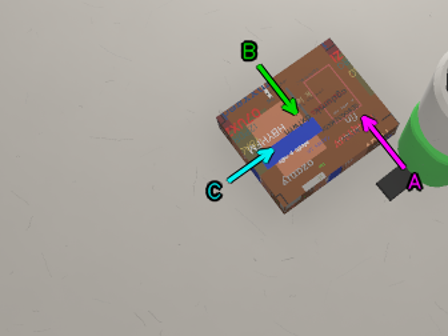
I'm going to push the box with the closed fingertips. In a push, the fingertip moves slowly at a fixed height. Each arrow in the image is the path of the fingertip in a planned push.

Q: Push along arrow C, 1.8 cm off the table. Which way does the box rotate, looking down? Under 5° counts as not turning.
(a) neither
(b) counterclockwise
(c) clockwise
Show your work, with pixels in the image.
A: The push goes from [229, 180] to [271, 150].
In the image, it goes mostly right.
The center of mass is at [307, 125].
The push's line passes through the center of mass.
Pushing right, through the center of mass, slides it with almost no turn.
Answer: a
